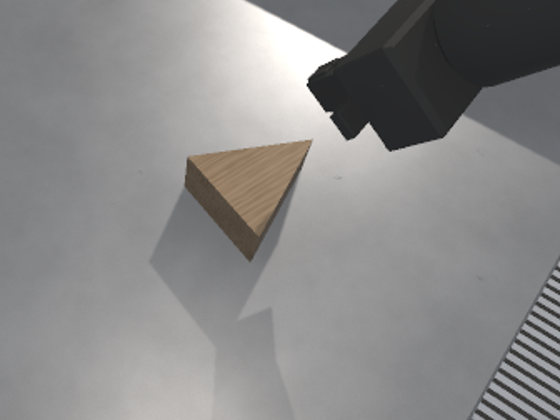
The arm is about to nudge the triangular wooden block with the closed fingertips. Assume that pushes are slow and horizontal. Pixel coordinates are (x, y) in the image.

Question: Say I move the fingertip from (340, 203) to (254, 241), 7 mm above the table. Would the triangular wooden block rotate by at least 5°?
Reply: Yes
